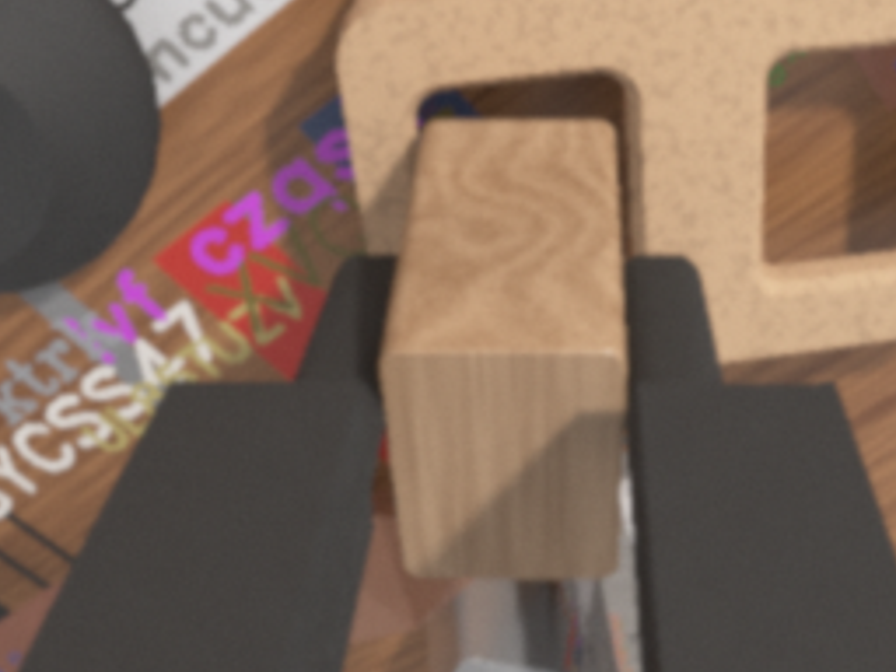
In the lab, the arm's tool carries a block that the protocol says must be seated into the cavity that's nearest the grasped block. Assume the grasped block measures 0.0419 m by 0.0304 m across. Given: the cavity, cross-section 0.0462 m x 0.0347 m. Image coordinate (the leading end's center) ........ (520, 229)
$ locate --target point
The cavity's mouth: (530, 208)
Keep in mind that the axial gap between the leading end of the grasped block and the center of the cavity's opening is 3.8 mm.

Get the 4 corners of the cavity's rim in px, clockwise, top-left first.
(411, 98), (628, 74), (636, 306), (442, 329)
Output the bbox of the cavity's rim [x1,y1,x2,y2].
[411, 74, 636, 329]
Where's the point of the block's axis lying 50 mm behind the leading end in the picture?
(508, 434)
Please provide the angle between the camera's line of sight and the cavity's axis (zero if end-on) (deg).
33°
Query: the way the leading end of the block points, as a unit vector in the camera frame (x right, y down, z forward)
[0.00, -0.58, 0.81]
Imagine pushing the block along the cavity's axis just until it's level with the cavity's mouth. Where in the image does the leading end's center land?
(518, 217)
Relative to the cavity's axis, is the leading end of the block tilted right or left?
Right
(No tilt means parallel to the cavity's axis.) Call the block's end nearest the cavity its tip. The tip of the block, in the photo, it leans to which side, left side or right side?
right
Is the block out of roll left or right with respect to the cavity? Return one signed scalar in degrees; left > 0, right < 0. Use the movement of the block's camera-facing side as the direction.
-3
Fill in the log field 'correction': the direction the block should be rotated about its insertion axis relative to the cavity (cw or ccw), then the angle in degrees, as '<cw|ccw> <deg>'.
ccw 3
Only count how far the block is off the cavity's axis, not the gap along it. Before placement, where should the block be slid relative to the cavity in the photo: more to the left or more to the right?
It should be slid more to the right.
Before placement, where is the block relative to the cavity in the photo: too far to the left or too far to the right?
It's too far to the left.
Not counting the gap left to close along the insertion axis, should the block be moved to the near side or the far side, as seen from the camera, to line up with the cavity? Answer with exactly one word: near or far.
near
